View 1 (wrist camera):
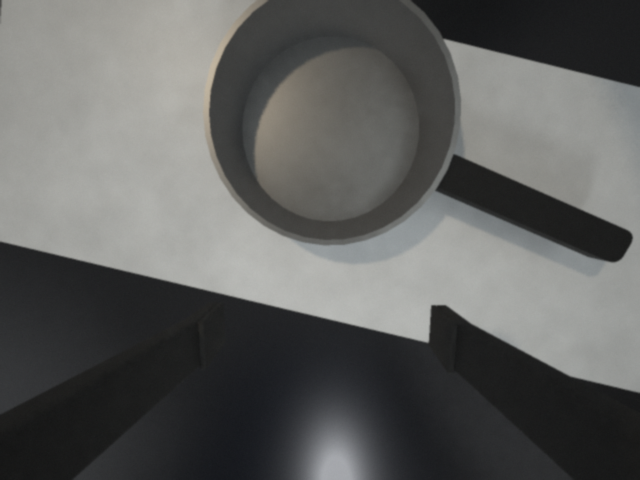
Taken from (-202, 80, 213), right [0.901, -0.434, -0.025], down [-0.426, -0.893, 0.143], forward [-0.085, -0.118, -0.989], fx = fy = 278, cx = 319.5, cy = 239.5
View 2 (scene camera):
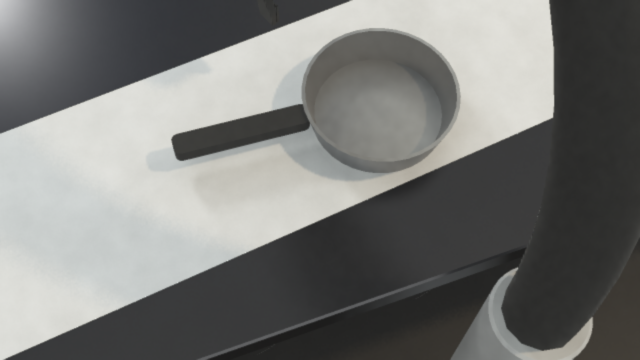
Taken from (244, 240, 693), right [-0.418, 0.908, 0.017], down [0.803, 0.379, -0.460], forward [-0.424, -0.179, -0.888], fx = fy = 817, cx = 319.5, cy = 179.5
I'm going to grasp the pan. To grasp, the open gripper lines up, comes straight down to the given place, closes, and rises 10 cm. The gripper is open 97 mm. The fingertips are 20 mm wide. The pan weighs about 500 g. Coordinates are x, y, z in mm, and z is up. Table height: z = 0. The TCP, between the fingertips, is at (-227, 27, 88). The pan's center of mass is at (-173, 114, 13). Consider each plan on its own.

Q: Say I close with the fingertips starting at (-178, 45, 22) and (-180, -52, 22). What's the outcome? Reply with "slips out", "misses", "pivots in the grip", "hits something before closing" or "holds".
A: hits something before closing

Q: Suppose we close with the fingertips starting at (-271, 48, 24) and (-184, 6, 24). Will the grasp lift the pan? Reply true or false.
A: false

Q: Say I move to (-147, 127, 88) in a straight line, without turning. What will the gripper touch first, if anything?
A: Nothing

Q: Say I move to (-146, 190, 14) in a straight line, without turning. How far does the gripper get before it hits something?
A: About 149 mm

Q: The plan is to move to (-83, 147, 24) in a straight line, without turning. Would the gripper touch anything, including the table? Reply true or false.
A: true
